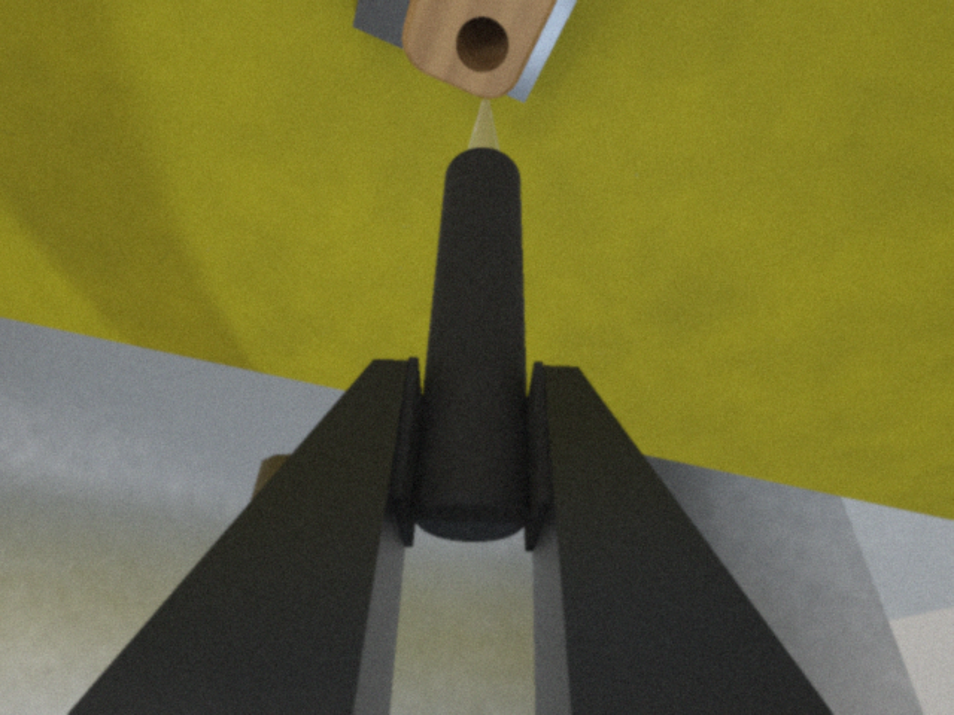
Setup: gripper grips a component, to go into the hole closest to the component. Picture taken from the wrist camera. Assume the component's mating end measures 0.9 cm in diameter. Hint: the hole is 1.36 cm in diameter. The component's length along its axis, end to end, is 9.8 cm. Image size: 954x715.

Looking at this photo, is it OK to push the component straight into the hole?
Yes. It's lined up and straight, so push it straight in.
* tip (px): [485, 103]
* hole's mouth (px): [482, 45]
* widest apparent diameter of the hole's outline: 56 px
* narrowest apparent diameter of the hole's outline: 53 px
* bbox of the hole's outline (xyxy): [455, 16, 508, 72]
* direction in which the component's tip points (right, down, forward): [0.02, -0.80, 0.59]
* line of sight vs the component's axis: 28 degrees
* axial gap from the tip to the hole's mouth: 28 mm
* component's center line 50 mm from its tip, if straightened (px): [479, 255]
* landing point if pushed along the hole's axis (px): [487, 45]
